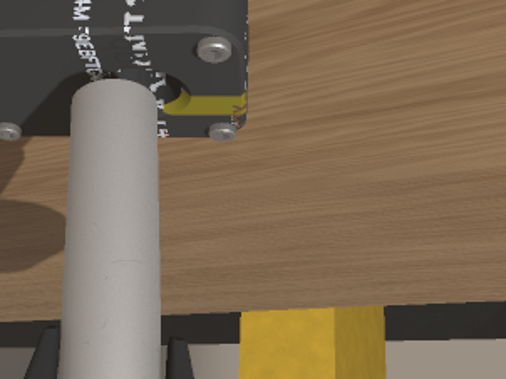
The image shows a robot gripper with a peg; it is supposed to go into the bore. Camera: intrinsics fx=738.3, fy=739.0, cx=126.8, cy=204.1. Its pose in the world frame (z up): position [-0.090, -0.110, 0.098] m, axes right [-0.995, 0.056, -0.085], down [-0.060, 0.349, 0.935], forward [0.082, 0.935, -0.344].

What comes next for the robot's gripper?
Swing the peg's back end 4.2 deg left and 7.7 deg away from the camera, pivoting on its tip. Move the peg 5.4 mm right and 7.4 mm away from the camera. Then guide it straight in.

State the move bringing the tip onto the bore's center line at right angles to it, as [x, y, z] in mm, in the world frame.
[-4.6, 7.9, 0.0]

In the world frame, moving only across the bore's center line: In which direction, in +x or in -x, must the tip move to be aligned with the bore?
-x

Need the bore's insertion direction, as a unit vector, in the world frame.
[0.00, 0.00, -1.00]
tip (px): (114, 105)
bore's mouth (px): (141, 94)
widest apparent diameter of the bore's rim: 82 px
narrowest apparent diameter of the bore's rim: 40 px
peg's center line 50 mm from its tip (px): (110, 342)
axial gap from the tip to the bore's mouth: 7.0 mm
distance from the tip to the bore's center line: 9.1 mm
